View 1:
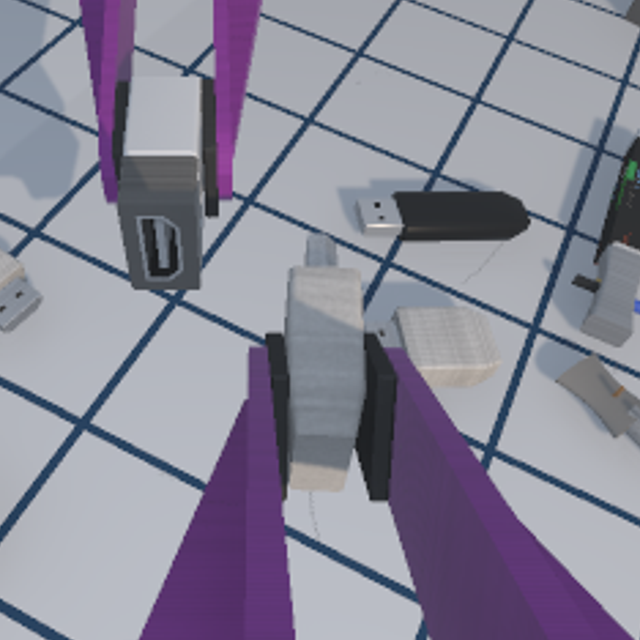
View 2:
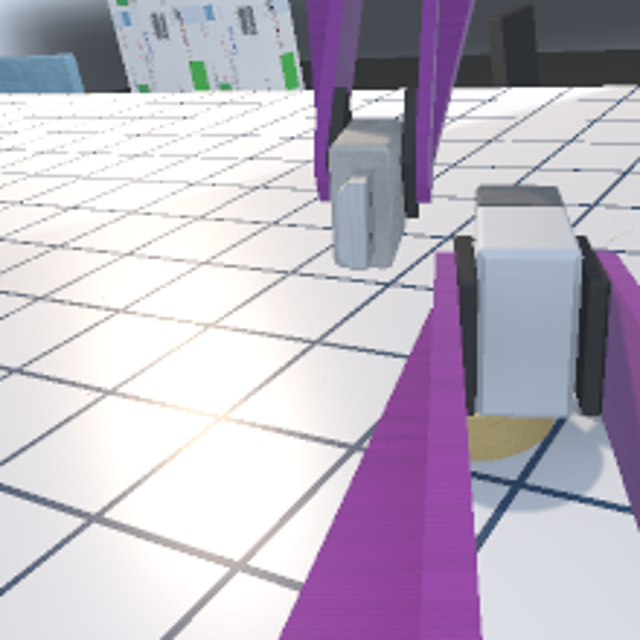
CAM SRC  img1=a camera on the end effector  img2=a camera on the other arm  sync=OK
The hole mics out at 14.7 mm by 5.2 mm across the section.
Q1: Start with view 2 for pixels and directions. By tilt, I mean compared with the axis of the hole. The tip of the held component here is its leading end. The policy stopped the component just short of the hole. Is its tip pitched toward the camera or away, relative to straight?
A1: Its tip is pitched away from the camera.
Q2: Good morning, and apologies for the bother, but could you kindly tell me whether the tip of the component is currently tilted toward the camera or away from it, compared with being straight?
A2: Away
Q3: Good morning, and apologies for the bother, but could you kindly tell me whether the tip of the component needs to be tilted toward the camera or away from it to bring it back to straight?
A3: Toward
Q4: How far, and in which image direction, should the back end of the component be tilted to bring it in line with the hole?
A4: 2° to the left
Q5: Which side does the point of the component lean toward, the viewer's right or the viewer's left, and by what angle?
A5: The viewer's left, 2°
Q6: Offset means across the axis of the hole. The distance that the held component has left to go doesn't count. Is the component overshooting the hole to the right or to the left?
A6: left
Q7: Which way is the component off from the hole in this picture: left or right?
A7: left
